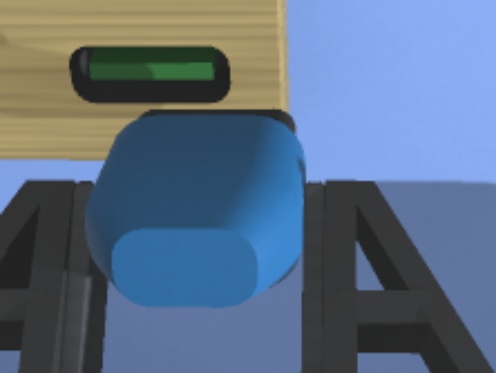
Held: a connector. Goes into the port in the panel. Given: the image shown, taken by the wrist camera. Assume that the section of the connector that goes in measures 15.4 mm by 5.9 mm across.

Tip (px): (216, 136)
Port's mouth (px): (150, 75)
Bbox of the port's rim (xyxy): [65, 45, 232, 103]
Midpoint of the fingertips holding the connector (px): (204, 197)
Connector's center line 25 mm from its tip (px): (186, 263)
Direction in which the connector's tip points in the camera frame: [0.02, -0.50, 0.87]
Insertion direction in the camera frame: [0.02, -0.62, 0.78]
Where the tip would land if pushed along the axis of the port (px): (222, 105)
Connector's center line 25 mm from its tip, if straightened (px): (188, 303)
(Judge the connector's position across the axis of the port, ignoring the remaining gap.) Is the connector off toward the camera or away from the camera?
away from the camera
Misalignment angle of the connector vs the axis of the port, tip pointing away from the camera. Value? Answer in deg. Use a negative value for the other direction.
8
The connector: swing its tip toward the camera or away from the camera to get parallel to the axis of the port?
Toward
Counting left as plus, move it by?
7.6 mm
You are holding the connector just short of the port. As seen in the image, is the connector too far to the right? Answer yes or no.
Yes
